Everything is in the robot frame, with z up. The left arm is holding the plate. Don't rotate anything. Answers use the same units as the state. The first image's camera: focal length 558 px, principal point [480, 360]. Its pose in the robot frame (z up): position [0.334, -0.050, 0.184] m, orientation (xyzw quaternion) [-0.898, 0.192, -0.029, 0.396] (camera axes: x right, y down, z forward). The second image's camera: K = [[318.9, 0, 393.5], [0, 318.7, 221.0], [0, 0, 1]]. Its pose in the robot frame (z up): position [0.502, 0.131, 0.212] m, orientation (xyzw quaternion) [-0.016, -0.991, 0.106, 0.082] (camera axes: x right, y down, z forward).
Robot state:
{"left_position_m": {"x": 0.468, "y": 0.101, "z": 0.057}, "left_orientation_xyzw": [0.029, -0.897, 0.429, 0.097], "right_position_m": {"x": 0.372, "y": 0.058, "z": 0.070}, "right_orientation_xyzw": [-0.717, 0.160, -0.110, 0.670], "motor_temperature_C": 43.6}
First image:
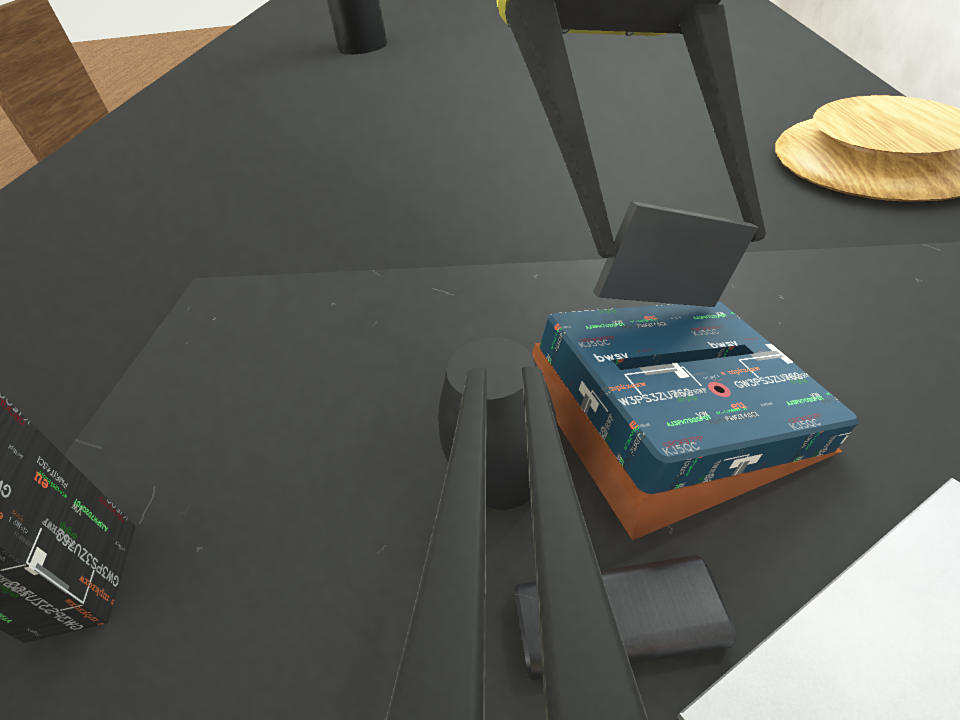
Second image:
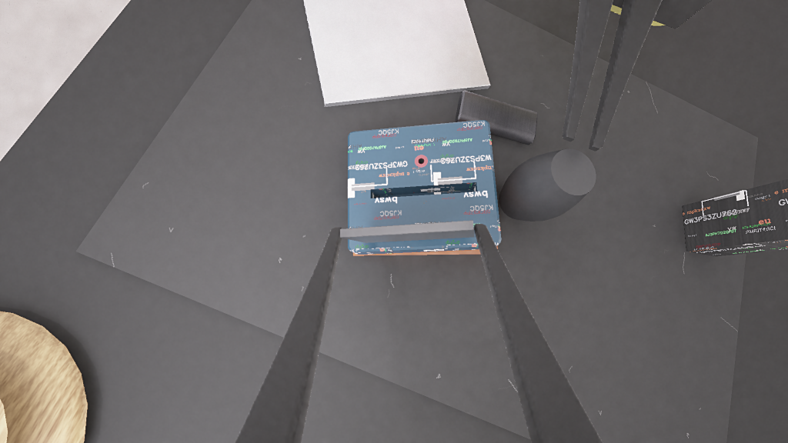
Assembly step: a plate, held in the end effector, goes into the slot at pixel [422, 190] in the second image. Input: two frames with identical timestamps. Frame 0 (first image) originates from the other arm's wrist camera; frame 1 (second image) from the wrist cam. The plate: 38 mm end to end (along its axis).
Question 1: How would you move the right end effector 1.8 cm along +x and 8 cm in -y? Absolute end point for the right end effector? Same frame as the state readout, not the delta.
{"x": 0.390, "y": -0.022, "z": 0.070}
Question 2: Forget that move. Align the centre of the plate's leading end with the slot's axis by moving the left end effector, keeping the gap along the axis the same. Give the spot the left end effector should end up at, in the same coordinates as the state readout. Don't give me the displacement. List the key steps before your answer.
Now at {"x": 0.468, "y": 0.101, "z": 0.057}
Move by {"x": -0.004, "y": -0.030, "z": 0.001}
x: 0.468 - 0.004 = 0.464
y: 0.101 - 0.030 = 0.071
z: 0.057 + 0.001 = 0.058
Answer: {"x": 0.464, "y": 0.071, "z": 0.058}
